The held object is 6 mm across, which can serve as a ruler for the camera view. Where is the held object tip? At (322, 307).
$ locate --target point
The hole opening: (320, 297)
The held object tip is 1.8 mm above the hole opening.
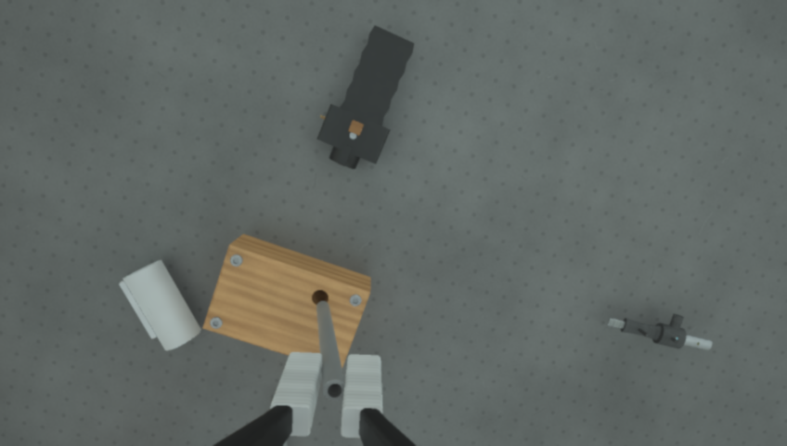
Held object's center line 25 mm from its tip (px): (324, 320)
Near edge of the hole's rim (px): (322, 290)
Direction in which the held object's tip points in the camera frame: [-0.17, -0.05, 0.98]
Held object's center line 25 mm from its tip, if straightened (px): (317, 327)
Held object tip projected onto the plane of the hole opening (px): (323, 306)
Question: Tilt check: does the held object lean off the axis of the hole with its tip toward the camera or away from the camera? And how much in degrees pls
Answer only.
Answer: 9° away
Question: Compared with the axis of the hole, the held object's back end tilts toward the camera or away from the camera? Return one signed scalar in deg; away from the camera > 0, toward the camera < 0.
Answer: -9
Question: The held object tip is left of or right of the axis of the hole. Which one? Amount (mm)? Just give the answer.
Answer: 2.4 mm right
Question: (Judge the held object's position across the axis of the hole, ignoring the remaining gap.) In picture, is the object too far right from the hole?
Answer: Yes
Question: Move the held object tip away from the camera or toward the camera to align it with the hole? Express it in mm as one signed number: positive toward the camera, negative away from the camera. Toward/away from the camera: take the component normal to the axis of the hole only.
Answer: 3.4
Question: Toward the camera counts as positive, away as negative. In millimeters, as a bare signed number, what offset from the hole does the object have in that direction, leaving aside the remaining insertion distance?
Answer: -3.4
